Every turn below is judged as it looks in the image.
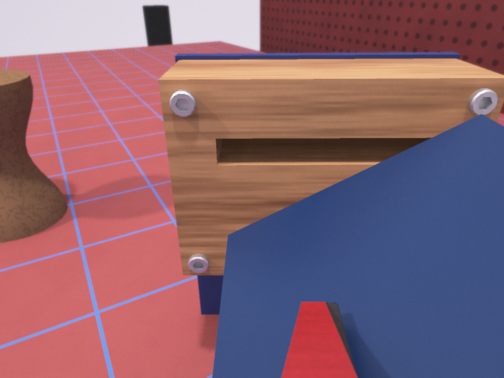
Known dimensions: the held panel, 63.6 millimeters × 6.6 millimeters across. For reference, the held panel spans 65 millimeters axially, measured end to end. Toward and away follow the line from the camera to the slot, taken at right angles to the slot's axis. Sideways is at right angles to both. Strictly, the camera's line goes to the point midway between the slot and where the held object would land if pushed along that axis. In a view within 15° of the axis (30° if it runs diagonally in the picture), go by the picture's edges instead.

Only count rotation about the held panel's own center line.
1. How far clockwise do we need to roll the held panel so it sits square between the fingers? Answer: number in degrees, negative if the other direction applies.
30
